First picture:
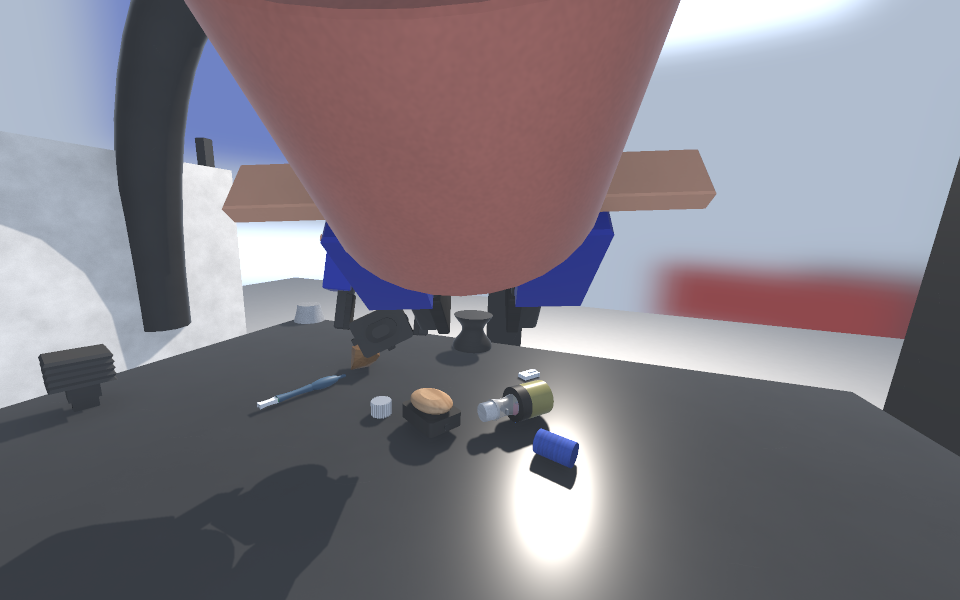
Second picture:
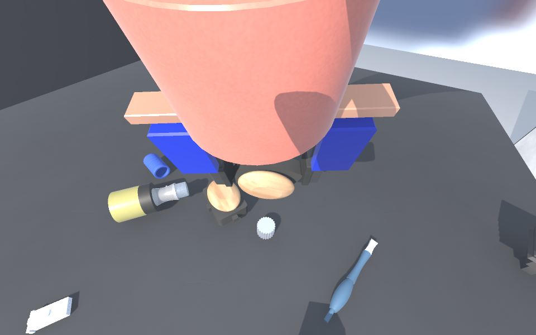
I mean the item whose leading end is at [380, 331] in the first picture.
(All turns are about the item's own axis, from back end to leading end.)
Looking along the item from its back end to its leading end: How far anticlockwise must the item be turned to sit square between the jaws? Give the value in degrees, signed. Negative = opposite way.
30.9
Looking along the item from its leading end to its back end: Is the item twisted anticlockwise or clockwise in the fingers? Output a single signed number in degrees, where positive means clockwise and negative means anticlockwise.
-30.9
